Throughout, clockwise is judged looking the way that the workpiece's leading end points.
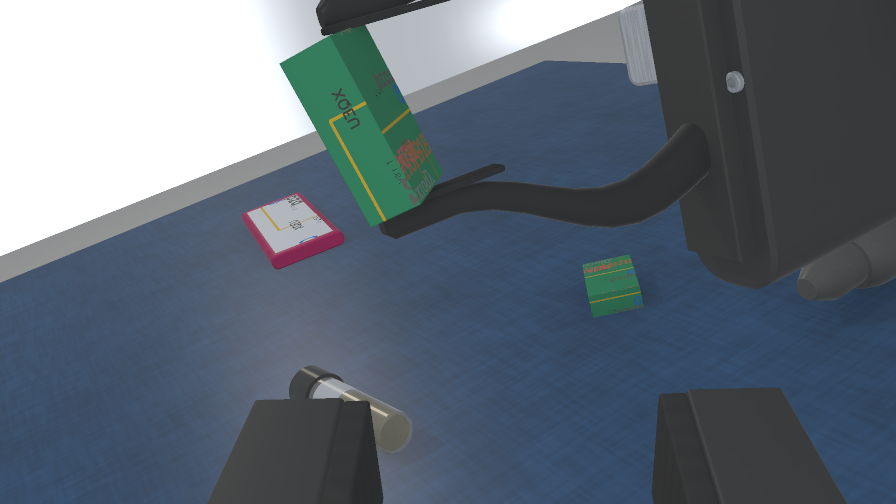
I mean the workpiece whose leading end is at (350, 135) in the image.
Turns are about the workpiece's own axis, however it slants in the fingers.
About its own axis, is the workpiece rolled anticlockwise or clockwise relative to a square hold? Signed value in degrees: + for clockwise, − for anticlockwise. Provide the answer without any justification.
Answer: 13
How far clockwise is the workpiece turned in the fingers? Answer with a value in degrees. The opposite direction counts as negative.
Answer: 13
